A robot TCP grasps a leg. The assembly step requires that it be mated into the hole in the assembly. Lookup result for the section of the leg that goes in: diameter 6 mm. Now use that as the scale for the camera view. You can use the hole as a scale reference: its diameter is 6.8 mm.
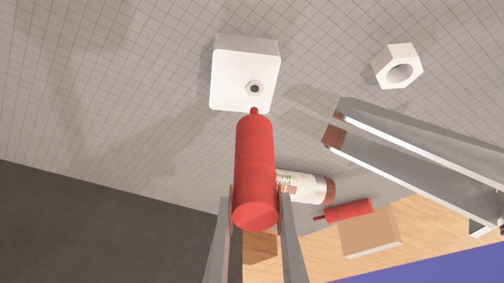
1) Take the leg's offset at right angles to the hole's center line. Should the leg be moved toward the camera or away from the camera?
toward the camera
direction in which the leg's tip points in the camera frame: [0.00, -0.62, 0.78]
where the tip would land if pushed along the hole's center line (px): (252, 93)
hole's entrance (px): (254, 88)
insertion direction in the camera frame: [-0.05, -0.69, 0.72]
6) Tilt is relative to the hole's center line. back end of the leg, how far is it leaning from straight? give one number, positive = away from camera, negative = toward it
-5.3°
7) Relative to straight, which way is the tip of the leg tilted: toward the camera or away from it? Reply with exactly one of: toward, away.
away
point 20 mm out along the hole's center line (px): (256, 104)
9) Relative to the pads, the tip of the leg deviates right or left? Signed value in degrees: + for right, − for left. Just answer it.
0.0
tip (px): (254, 110)
